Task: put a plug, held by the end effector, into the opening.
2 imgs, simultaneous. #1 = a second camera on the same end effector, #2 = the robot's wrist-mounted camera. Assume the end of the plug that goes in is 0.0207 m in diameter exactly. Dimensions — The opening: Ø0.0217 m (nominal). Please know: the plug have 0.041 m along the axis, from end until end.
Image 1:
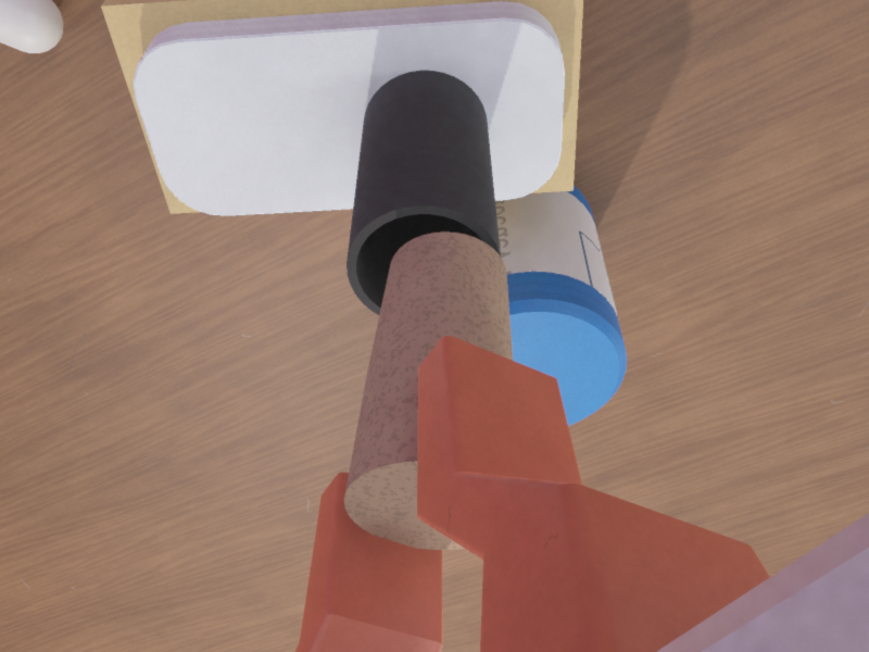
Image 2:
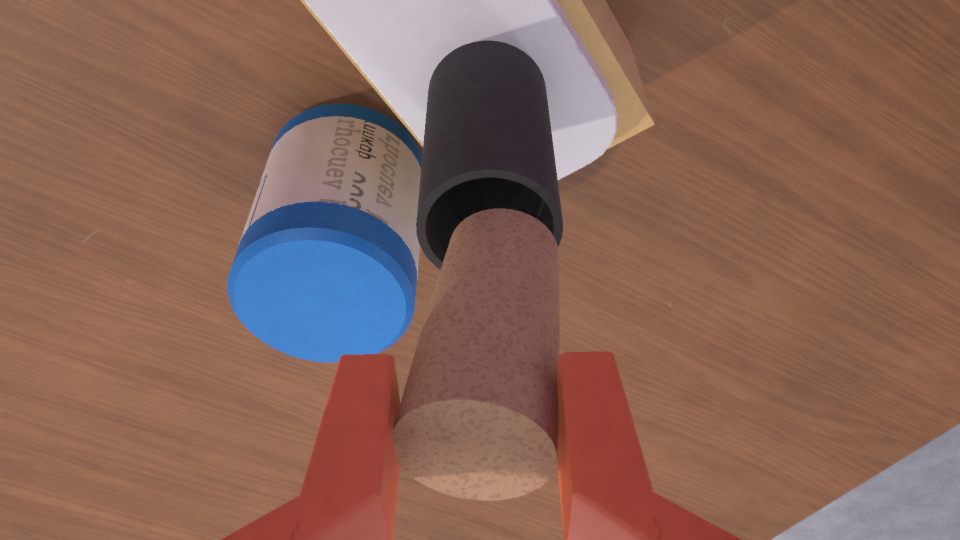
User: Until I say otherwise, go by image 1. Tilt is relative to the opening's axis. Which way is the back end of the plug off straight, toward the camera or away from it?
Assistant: Away from the camera, by 6°.

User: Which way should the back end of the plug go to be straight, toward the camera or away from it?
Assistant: Toward the camera, by 6°.

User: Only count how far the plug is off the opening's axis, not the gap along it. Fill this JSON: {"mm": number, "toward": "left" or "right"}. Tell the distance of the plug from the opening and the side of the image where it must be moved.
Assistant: {"mm": 4, "toward": "left"}

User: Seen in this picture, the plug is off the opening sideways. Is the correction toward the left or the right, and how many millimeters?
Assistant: Toward the left, 4 mm

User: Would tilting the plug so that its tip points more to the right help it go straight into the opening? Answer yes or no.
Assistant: no
